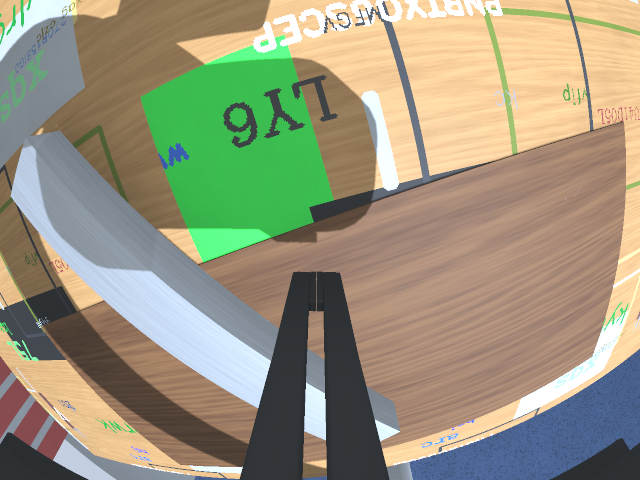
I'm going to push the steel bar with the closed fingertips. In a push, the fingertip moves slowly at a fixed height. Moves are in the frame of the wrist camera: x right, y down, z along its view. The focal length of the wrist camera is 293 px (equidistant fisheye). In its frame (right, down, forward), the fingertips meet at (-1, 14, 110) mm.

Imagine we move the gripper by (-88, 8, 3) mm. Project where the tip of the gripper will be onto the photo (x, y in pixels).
(125, 286)

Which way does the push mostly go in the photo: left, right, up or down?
left

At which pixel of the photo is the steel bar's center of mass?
(207, 329)

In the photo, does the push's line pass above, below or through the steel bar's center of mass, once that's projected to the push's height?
Above it

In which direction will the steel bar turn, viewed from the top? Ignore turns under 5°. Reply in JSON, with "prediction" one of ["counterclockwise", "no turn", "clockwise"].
{"prediction": "counterclockwise"}
